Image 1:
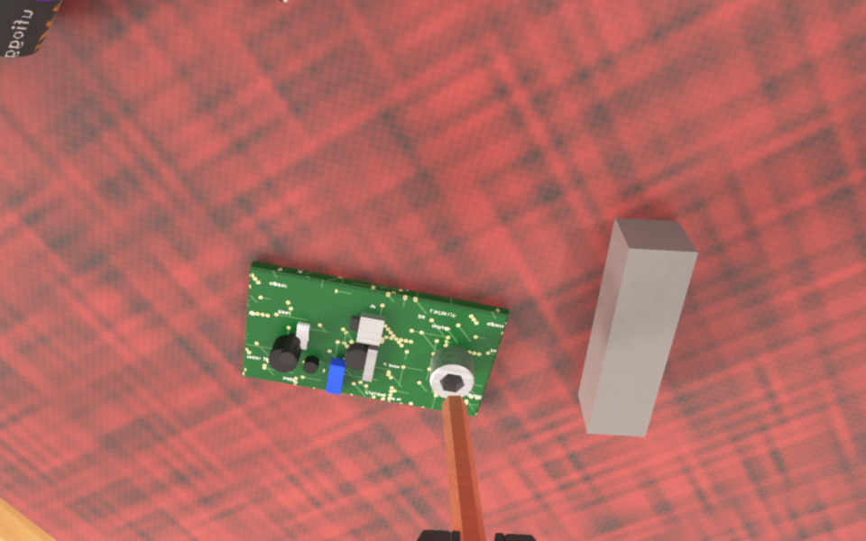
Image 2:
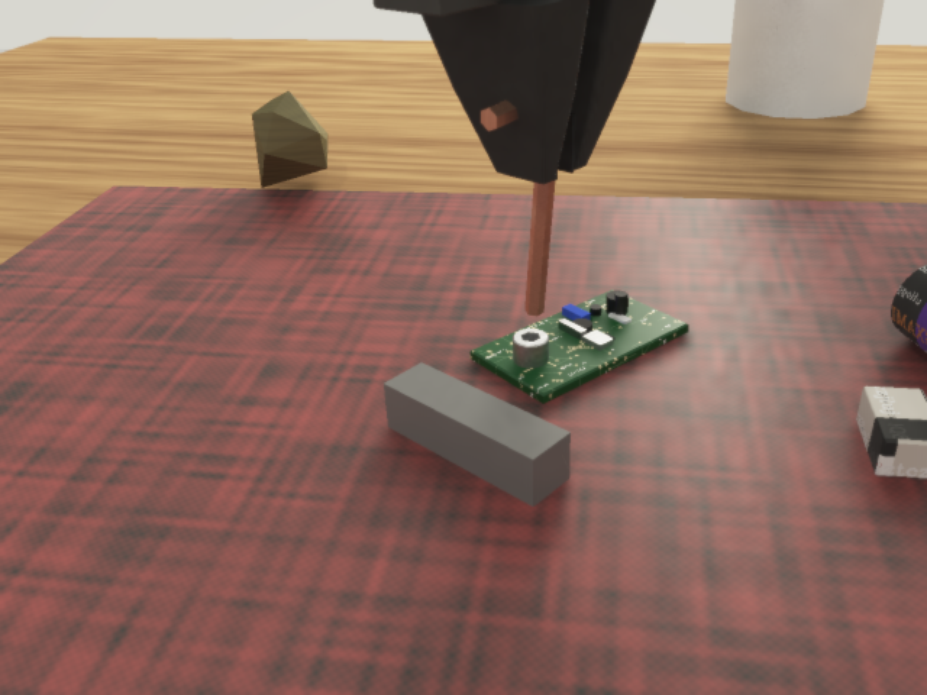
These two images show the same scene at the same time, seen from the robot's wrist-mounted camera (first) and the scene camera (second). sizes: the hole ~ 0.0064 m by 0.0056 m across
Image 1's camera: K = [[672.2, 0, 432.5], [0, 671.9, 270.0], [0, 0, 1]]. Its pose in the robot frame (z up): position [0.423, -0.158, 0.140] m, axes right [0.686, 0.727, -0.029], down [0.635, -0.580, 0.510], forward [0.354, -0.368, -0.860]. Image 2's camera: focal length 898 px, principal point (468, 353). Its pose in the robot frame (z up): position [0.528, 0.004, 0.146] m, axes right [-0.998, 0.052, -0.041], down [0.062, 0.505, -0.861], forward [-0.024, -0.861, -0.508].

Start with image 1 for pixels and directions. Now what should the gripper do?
Tilt the gripped part's tail end 4° left and 8° farther from the camera, pivoting on its tip. Roll it 9° clockwise, as seen from its tail end. Shift the gripped part 2 mm farther from the camera. Then push it straight in.

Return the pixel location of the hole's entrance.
(452, 383)

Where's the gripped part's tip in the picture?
(453, 403)

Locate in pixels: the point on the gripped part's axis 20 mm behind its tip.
(460, 459)

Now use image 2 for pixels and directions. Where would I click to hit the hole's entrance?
(530, 336)

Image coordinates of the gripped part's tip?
(534, 311)

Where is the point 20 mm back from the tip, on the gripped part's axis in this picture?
(538, 254)

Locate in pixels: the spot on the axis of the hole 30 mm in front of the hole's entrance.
(530, 245)

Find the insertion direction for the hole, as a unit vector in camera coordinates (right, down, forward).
[0.04, 0.86, 0.51]

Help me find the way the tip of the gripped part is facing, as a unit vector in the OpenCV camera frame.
[-0.02, 0.78, 0.62]

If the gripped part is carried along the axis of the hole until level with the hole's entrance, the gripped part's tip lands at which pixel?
(534, 339)

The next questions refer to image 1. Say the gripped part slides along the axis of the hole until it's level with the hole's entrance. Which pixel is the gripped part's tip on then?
(453, 377)
